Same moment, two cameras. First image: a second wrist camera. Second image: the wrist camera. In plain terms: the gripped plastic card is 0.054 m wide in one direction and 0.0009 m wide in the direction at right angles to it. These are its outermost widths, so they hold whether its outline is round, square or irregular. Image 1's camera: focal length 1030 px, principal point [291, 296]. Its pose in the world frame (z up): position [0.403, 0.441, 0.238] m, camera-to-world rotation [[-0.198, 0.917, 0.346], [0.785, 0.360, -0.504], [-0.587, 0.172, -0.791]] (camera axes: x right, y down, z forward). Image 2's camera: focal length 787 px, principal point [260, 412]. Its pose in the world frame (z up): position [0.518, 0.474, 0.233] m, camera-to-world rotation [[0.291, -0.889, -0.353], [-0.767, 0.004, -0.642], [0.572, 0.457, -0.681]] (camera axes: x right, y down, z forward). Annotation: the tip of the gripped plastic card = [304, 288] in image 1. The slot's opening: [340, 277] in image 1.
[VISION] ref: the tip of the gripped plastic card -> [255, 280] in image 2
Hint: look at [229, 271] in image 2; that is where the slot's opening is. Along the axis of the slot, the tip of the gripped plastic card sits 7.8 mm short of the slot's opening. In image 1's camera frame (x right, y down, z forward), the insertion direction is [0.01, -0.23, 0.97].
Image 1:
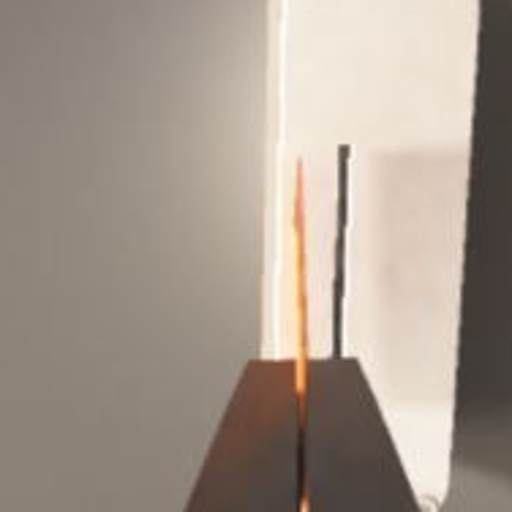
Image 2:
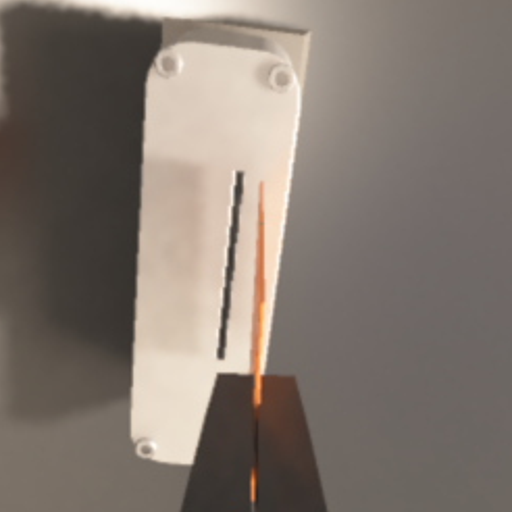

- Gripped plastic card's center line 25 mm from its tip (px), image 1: [304, 319]
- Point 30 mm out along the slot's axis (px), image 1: [345, 311]
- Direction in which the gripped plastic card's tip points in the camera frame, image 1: [0.01, -0.23, 0.97]
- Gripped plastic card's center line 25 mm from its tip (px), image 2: [255, 315]
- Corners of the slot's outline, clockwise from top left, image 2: [235, 171], [244, 172], [224, 360], [215, 359]
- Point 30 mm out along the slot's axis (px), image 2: [225, 311]
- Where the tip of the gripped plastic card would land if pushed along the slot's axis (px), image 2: [255, 271]
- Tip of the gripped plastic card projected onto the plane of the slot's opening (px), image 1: [304, 280]
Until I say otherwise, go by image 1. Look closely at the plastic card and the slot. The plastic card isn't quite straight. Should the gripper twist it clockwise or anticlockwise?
clockwise
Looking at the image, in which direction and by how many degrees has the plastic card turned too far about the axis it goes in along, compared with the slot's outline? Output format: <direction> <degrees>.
counterclockwise 4
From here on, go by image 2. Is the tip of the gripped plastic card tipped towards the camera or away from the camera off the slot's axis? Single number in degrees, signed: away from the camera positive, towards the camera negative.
0
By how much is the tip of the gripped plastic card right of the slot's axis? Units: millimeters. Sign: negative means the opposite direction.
7.5
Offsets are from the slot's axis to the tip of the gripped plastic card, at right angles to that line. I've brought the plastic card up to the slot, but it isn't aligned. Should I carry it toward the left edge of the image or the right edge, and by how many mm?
The left edge, 7.5 mm
